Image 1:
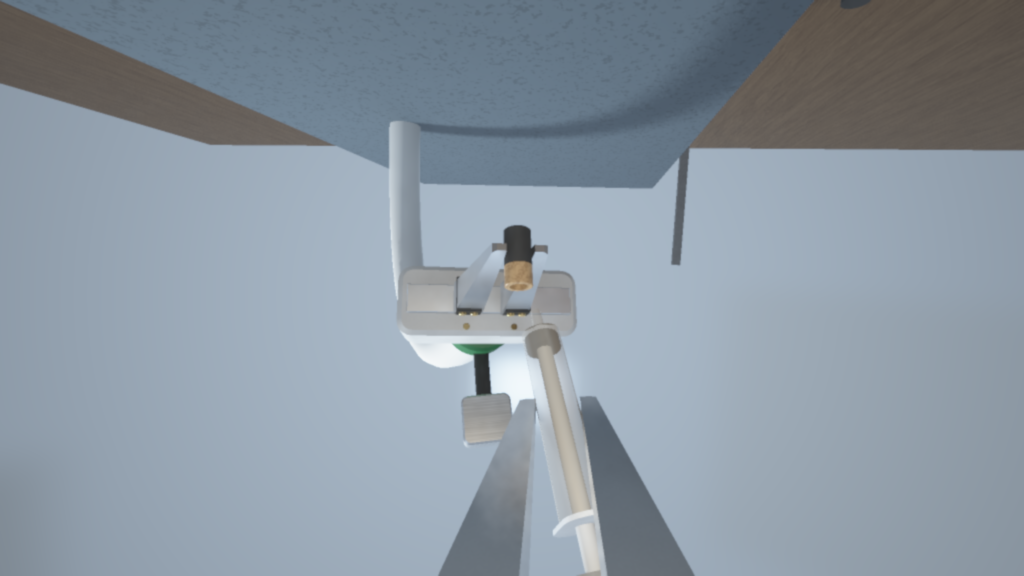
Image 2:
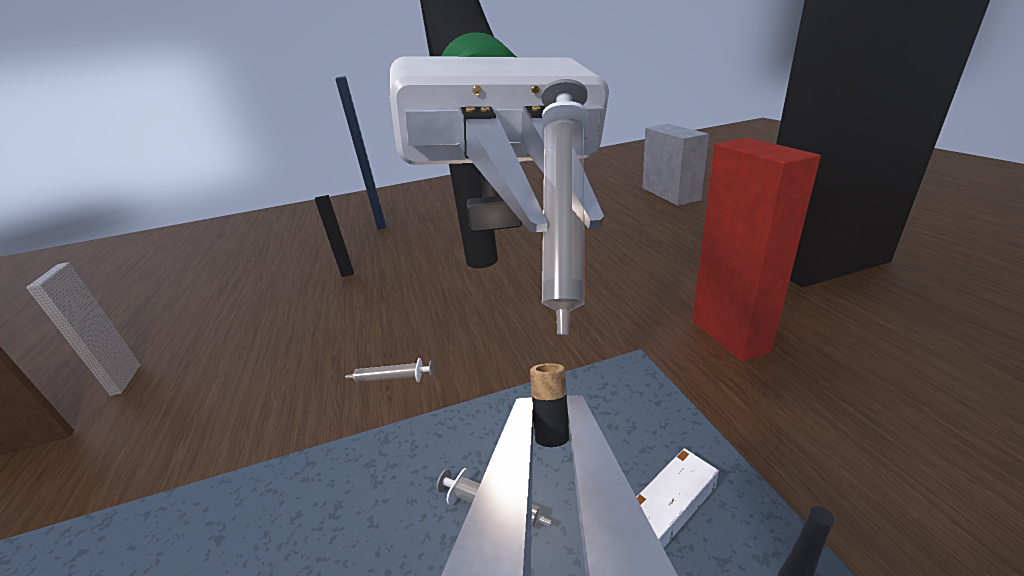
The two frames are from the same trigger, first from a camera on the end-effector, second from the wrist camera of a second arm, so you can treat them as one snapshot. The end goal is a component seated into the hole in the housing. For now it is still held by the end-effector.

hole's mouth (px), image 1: [518, 286]
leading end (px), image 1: [535, 311]
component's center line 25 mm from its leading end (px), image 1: [546, 360]
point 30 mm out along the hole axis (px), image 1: [521, 352]
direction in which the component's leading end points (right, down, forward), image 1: [-0.17, -0.78, 0.60]
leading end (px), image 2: [562, 334]
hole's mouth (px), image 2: [547, 368]
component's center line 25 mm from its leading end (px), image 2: [563, 269]
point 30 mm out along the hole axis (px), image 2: [541, 288]
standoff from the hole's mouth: 12.1 mm
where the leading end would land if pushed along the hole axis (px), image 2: [564, 365]
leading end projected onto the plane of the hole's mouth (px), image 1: [534, 285]
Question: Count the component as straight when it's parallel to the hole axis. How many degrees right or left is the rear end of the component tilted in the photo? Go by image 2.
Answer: 4° right.
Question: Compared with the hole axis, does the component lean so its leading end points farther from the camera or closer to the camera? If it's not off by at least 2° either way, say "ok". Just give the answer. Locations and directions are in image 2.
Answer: closer
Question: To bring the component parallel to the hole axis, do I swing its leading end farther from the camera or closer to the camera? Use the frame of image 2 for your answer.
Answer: farther
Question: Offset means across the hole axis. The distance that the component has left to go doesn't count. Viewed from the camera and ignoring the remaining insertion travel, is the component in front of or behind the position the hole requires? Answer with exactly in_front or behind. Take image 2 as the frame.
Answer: behind
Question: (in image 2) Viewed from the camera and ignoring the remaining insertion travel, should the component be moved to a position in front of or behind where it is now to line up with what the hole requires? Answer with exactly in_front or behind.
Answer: in_front
